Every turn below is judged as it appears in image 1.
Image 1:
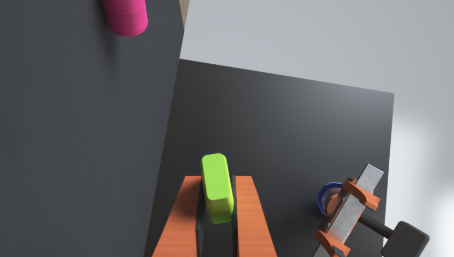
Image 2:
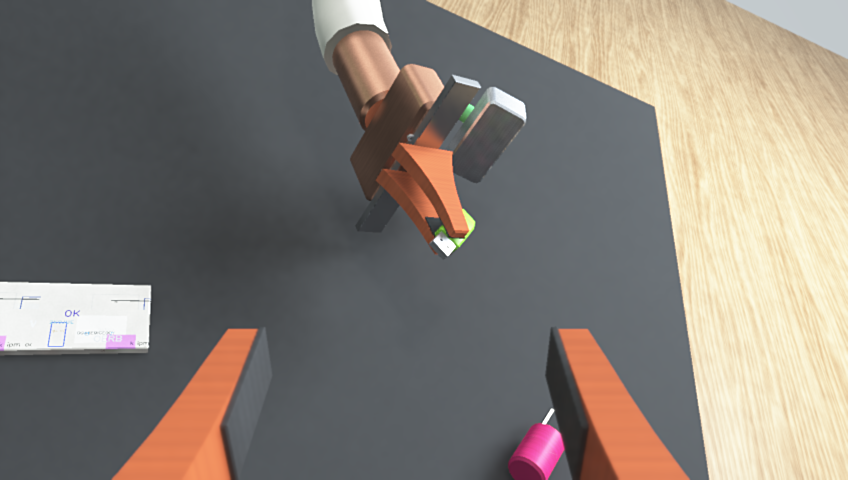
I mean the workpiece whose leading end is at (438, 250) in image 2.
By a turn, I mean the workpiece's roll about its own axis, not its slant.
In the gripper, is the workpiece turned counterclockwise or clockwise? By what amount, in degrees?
10° counterclockwise
